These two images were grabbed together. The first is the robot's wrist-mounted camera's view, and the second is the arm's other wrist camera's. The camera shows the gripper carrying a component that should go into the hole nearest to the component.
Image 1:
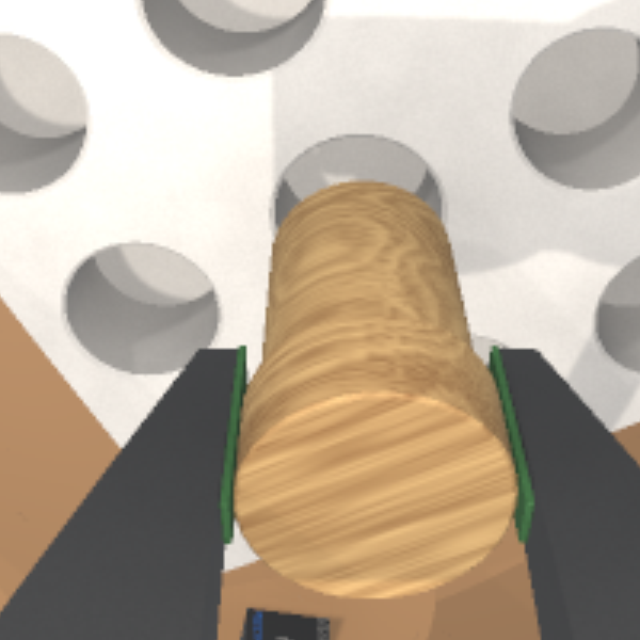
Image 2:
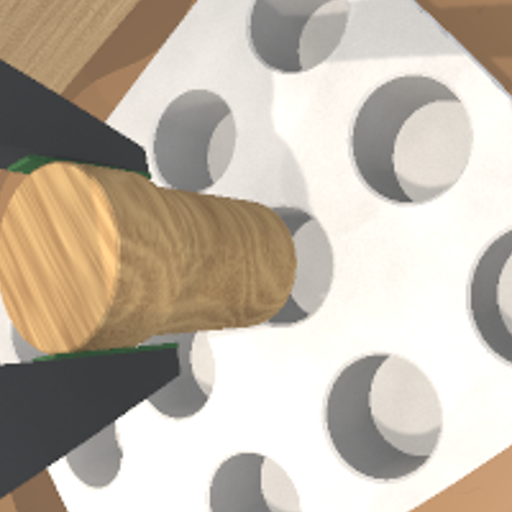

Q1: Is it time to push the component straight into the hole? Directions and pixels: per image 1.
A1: Yes. It's lined up and straight, so guide it straight in.
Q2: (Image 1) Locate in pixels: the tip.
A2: (361, 262)
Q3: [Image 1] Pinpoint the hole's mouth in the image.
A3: (358, 216)
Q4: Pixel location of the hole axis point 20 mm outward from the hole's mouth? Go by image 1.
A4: (362, 269)
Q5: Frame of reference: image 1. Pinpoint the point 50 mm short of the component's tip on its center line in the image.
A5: (373, 452)
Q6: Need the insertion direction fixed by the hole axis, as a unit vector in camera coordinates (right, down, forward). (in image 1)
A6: [0.00, -0.62, 0.79]
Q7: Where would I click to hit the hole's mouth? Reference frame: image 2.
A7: (279, 265)
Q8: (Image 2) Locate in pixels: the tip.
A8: (242, 263)
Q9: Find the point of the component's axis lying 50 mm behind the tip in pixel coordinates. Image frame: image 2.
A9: (92, 259)
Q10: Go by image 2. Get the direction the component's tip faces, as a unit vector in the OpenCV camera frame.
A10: [0.70, 0.00, 0.71]
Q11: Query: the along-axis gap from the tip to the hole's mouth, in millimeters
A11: 17.4 mm
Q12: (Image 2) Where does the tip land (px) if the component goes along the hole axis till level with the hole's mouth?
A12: (279, 265)
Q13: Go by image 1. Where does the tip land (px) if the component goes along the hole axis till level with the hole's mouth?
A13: (358, 216)
